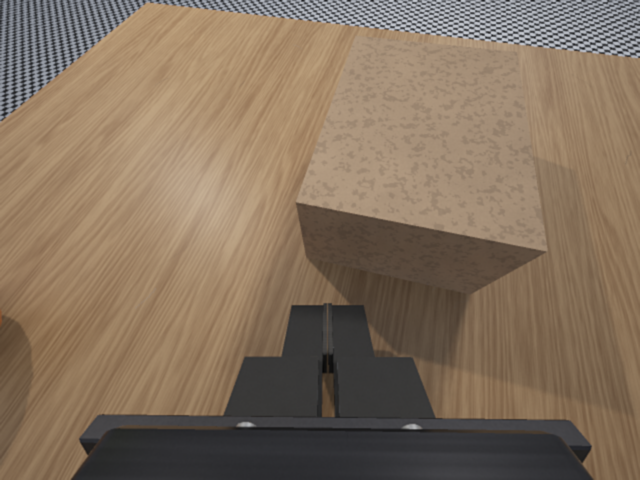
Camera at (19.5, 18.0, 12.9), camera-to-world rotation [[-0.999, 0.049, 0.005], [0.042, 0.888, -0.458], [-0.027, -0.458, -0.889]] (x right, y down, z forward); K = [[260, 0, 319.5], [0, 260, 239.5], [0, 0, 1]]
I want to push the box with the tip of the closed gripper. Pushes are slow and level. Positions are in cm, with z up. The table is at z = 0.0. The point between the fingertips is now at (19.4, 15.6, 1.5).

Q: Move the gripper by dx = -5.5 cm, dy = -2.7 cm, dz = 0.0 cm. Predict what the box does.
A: It slides, and turns counterclockwise by about 15° (seen from above).

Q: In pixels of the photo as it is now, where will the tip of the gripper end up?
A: (440, 247)

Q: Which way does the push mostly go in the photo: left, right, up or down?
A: right

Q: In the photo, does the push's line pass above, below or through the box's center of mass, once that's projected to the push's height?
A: Below it

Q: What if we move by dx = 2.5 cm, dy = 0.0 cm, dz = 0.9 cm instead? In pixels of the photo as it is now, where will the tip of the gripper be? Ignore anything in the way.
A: (264, 309)

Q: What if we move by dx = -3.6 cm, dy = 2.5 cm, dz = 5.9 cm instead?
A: (530, 370)
